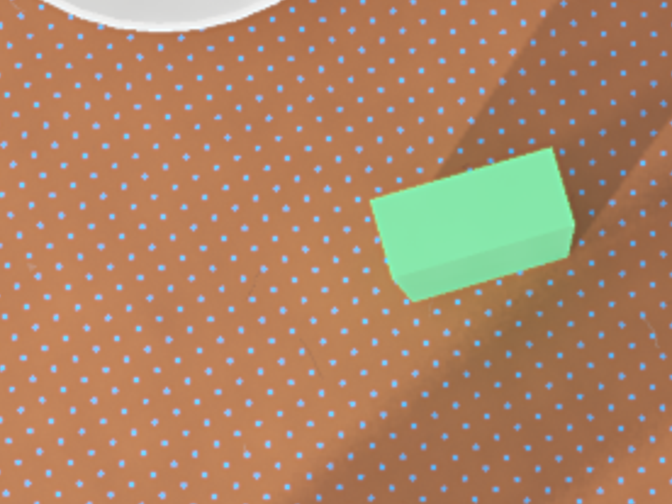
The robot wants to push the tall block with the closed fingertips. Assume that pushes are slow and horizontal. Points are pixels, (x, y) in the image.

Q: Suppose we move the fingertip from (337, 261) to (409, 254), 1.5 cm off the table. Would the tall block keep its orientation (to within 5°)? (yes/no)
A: yes
